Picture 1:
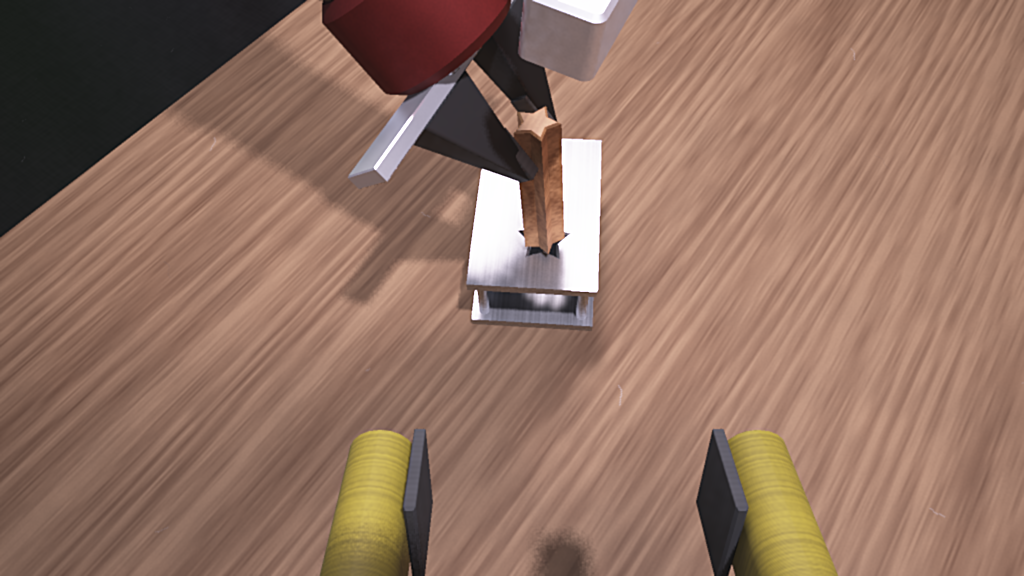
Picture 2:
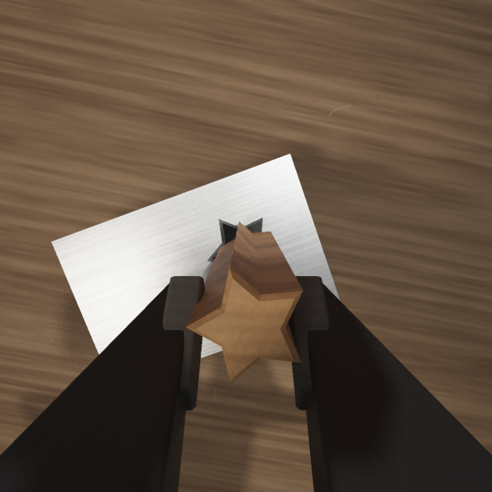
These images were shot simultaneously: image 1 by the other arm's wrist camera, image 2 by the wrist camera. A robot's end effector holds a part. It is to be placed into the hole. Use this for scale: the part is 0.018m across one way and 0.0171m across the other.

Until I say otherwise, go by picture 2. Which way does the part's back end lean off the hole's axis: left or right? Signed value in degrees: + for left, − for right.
0.1

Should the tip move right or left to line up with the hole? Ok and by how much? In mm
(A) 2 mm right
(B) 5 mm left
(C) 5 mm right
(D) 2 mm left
D

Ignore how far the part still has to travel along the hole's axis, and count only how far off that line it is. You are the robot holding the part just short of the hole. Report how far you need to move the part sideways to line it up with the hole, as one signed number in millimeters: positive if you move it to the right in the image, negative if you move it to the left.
-2 mm

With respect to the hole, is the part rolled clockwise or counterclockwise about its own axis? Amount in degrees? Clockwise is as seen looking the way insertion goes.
19.9° clockwise

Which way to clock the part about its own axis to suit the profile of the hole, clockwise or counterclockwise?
counterclockwise

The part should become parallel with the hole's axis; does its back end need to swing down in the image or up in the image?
up

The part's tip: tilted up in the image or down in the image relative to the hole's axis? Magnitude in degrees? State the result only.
3.1° up

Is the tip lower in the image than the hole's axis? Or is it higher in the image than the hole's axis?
higher

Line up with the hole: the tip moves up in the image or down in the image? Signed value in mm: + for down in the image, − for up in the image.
1
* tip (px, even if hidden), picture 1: [543, 238]
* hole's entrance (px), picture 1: [543, 239]
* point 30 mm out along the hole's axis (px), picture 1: [544, 197]
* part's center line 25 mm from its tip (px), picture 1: [541, 202]
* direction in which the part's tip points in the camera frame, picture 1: [0.08, 0.54, 0.84]
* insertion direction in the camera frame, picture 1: [0.03, 0.52, 0.85]
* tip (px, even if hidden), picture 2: [247, 247]
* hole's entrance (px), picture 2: [241, 248]
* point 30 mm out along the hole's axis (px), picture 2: [240, 261]
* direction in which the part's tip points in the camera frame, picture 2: [0.00, -0.16, 0.99]
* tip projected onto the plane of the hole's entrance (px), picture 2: [247, 246]
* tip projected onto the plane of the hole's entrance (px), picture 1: [543, 242]
